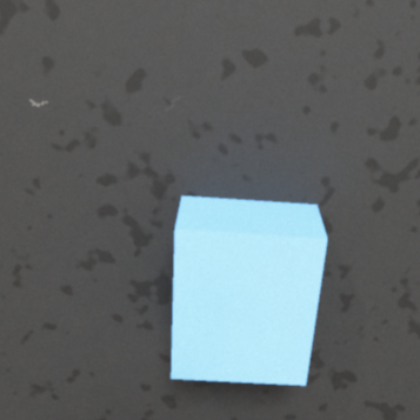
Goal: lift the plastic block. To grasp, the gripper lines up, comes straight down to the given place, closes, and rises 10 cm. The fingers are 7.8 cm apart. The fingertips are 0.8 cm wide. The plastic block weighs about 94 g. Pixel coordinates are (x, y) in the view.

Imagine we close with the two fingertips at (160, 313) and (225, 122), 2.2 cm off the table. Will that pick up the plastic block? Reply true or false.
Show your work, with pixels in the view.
Way in: a finger hits the plastic block at (172, 332).
Answer: false
